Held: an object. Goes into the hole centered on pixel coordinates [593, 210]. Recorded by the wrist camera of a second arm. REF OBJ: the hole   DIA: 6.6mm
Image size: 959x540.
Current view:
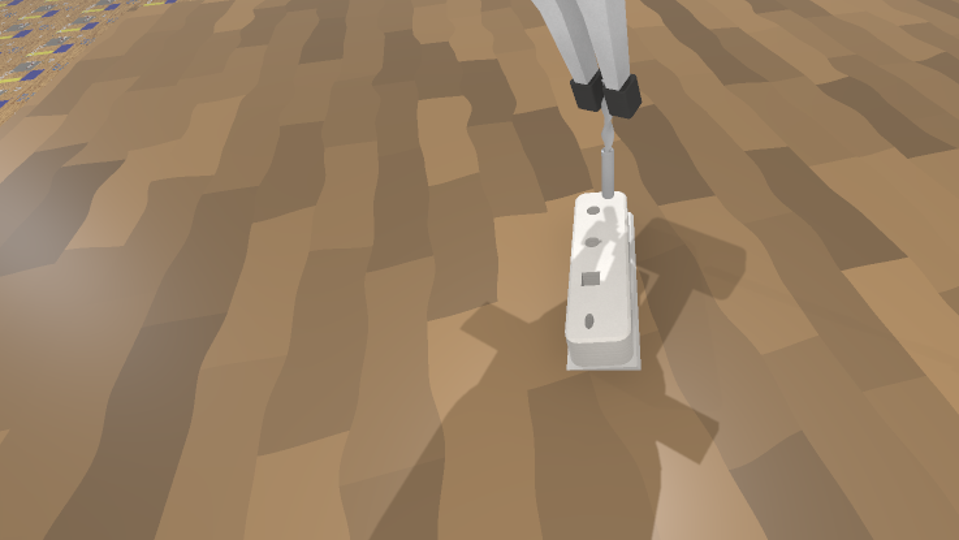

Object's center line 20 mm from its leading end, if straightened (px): (603, 161)
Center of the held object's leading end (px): (608, 196)
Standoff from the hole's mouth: 7 mm
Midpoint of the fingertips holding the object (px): (609, 105)

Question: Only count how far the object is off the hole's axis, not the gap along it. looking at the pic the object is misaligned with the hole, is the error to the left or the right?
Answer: to the right

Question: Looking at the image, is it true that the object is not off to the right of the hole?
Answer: No
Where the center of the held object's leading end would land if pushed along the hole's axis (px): (609, 206)

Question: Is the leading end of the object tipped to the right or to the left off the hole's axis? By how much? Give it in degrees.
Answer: 5 degrees left

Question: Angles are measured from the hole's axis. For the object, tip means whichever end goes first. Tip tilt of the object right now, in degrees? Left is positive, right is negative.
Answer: +5°
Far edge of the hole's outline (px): (592, 206)

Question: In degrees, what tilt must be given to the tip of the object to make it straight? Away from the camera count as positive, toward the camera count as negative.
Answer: -3°
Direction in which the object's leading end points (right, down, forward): [0.01, 0.73, 0.68]
